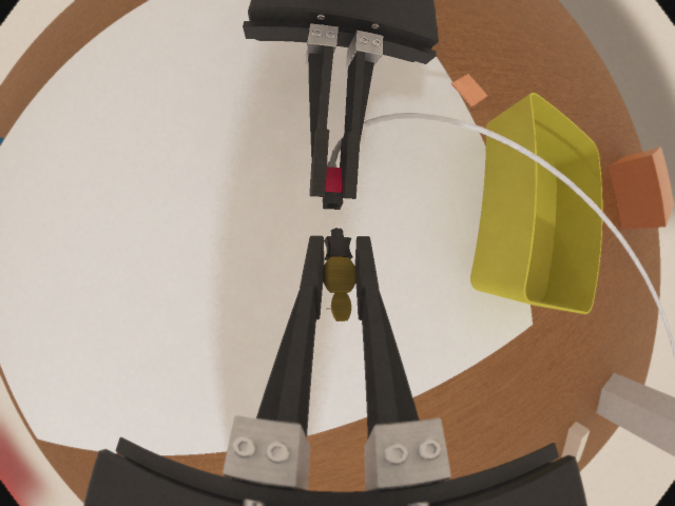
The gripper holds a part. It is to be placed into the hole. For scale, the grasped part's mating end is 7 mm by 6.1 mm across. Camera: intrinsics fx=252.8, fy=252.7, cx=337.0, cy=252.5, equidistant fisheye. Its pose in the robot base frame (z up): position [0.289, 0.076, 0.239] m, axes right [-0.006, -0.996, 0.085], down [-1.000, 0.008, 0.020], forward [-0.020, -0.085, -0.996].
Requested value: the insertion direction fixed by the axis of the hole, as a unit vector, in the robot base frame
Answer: [0.96, 0.00, -0.28]
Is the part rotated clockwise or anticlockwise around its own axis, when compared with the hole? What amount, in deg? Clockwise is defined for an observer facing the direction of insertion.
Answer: Hard to tell from this view: probably between 14° clockwise and 24° anticlockwise. I'd look again from closer, or from another side.
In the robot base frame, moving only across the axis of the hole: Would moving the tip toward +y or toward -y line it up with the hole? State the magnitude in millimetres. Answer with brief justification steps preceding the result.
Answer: Move to the right ≈ -2.1 mm, along [0.02, -1.00, 0.08]
Move away from the viewer ≈ 3.7 mm, along [-0.28, -0.08, -0.96]
y: -2.1 × -1.0 + 3.7 × -0.08 = 1.8 mm
Answer: +y, 1.8 mm
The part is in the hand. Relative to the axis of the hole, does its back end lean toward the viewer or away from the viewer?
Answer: Toward
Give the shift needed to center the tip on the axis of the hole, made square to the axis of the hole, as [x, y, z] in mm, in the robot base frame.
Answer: [-1.1, 1.8, -3.7]
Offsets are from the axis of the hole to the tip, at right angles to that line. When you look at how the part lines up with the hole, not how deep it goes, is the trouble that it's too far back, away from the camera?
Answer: No
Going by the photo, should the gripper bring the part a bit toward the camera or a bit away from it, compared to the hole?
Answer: A bit away from the camera, 3.7 mm.
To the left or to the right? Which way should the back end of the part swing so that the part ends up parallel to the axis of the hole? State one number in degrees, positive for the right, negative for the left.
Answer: -1
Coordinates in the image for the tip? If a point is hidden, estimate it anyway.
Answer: x=337, y=230
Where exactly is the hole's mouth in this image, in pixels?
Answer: x=332, y=205
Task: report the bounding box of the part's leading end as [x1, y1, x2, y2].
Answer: [331, 227, 343, 232]
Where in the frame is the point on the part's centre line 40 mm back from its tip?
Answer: x=341, y=304
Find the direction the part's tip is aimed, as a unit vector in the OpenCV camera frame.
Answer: [-0.05, -0.95, 0.32]
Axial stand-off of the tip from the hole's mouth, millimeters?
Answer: 16.4 mm
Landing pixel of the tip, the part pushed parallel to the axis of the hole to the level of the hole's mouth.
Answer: x=336, y=203
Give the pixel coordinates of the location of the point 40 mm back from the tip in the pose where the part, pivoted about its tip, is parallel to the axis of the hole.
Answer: x=339, y=305
